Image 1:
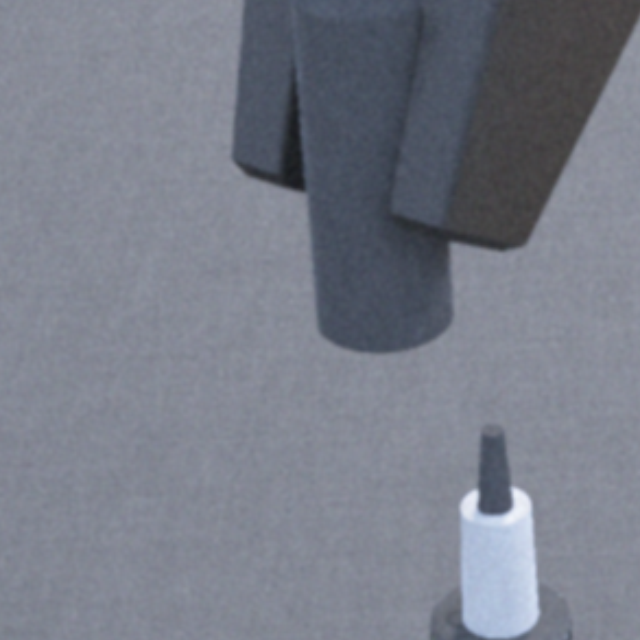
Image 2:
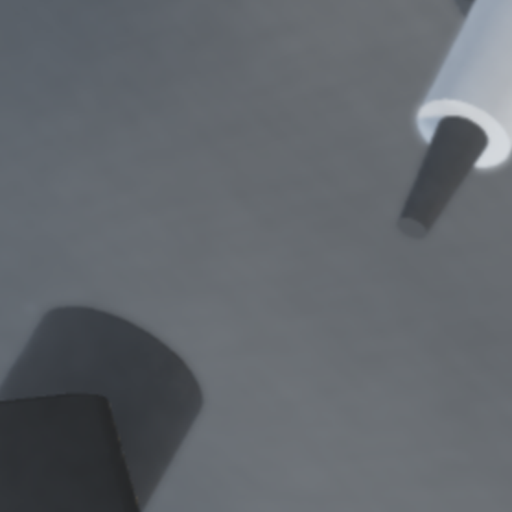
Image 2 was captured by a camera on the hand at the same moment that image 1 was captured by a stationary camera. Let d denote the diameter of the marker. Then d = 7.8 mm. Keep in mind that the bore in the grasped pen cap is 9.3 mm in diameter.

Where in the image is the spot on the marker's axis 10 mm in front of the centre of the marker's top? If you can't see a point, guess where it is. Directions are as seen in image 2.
[351, 339]

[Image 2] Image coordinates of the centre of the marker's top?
[411, 228]

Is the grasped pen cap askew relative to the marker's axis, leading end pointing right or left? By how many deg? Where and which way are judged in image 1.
0°

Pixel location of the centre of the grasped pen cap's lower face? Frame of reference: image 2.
[122, 361]

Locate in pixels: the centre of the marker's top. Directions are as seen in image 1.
[492, 430]

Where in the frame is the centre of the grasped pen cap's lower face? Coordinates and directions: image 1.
[385, 320]

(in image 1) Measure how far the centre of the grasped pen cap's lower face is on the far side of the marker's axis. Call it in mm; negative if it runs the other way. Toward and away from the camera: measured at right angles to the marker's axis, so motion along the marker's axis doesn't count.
-9.0

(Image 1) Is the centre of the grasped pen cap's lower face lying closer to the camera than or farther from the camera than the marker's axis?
Closer

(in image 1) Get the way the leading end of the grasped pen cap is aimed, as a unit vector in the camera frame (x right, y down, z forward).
[0.02, 0.92, 0.39]

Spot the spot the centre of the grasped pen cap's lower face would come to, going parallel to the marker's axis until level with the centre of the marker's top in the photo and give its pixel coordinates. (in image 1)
[396, 486]

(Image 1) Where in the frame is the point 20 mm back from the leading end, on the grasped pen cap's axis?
[372, 123]

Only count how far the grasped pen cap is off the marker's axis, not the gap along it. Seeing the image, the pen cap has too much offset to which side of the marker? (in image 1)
The left

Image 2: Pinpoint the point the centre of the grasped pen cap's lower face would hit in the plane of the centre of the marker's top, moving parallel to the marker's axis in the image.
[239, 164]

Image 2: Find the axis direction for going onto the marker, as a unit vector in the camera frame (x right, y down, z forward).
[0.49, -0.79, 0.37]

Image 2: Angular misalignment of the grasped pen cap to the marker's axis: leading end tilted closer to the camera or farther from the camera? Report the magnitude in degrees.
0°

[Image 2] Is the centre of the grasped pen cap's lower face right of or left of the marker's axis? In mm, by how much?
12.7 mm left

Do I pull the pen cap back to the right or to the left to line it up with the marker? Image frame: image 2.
right
